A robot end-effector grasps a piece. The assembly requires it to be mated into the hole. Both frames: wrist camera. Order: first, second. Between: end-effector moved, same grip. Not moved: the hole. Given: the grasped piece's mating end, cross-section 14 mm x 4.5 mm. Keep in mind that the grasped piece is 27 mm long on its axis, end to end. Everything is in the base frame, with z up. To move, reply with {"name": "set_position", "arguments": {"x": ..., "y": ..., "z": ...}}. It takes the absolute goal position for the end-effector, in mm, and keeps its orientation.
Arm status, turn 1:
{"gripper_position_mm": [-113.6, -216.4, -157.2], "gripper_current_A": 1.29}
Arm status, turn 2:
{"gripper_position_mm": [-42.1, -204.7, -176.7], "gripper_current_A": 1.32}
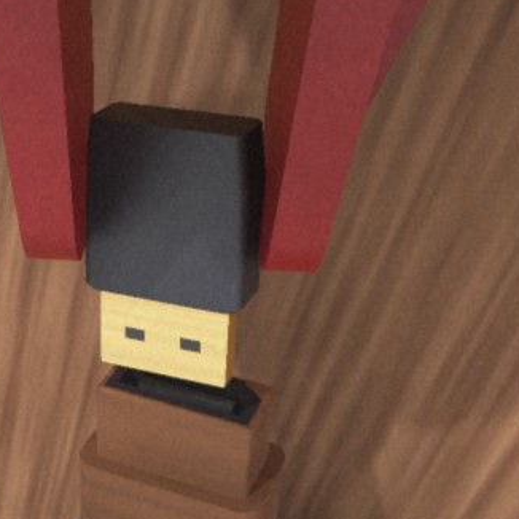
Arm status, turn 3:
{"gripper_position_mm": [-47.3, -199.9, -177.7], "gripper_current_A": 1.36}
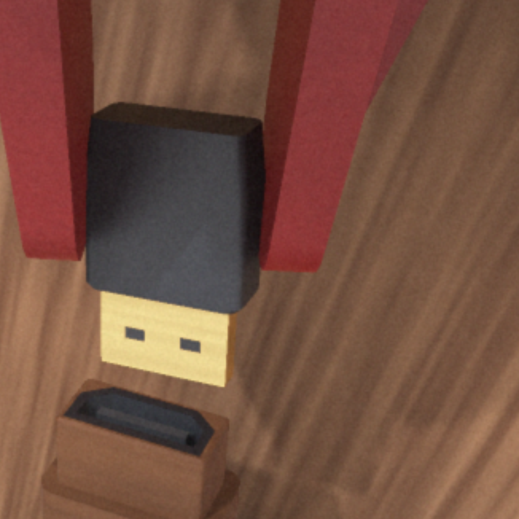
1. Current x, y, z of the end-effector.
[-47.3, -199.9, -177.7]

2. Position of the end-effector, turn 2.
[-42.1, -204.7, -176.7]

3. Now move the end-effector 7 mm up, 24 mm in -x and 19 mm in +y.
{"name": "set_position", "arguments": {"x": -71.3, "y": -180.9, "z": -170.7}}
